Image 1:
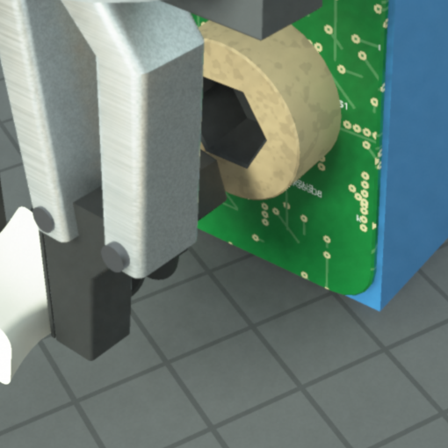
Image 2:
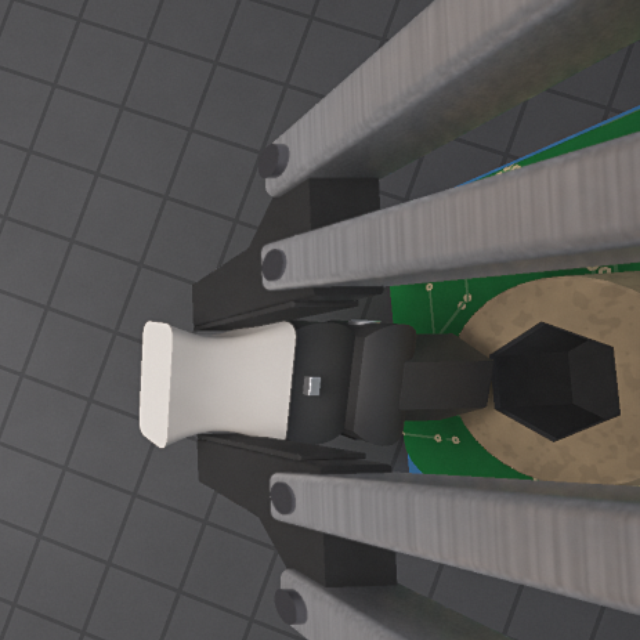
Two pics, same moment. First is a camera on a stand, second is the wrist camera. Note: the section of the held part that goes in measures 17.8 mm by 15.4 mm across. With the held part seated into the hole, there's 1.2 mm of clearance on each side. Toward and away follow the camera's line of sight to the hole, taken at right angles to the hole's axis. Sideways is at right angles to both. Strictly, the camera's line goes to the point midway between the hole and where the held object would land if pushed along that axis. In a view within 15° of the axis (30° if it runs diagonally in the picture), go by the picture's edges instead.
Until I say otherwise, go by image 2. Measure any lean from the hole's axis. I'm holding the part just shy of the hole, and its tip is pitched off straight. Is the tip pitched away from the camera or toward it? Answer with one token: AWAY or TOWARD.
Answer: AWAY
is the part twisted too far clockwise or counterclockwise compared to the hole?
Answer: clockwise
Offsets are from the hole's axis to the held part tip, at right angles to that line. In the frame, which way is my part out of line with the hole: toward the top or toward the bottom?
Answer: top
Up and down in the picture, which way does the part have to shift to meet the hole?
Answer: Down
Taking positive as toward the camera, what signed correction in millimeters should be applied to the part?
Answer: +9 mm
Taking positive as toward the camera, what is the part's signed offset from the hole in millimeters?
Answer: -9 mm
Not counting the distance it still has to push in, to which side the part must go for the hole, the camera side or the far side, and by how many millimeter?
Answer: To the camera side, 9 mm.
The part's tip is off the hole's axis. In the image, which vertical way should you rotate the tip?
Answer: Up
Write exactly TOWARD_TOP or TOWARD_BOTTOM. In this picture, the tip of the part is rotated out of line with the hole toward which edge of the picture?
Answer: TOWARD_BOTTOM
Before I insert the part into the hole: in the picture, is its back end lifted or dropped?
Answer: Lifted
